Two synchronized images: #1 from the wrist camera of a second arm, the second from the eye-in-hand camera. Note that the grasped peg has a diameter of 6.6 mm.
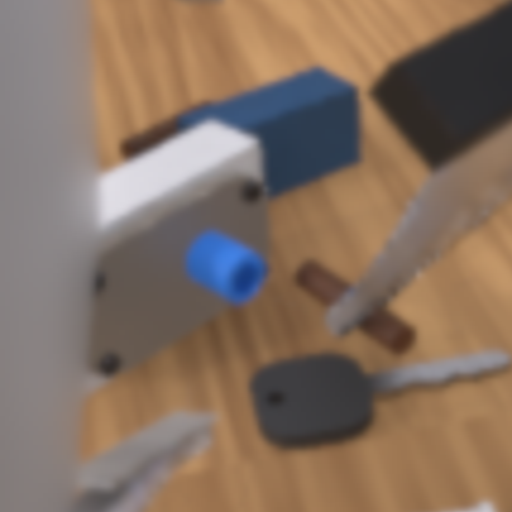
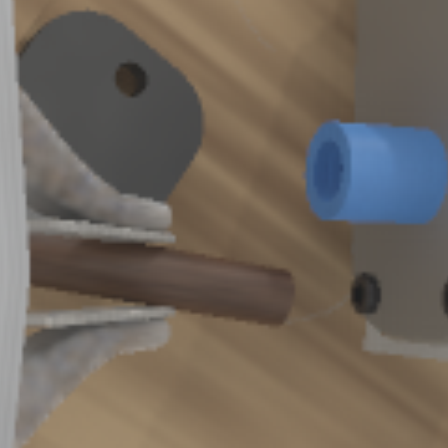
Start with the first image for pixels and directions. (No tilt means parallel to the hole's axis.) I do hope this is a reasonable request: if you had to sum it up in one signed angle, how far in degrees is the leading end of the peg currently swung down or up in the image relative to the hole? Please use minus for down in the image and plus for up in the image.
+5.6°
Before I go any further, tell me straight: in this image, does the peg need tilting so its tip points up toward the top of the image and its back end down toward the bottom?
No
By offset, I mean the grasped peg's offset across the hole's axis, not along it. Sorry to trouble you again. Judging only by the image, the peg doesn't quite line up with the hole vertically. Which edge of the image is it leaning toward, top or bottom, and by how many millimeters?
Top, 6.8 mm
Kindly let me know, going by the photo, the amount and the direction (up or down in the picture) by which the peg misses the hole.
Up, 6.8 mm
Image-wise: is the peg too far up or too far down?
Too far up
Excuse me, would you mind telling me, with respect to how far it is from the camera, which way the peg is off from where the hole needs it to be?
Too far from the camera
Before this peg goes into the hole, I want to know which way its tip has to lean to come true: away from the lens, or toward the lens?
Toward the lens
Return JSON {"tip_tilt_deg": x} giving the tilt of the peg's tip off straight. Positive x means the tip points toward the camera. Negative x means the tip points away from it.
{"tip_tilt_deg": -6.3}
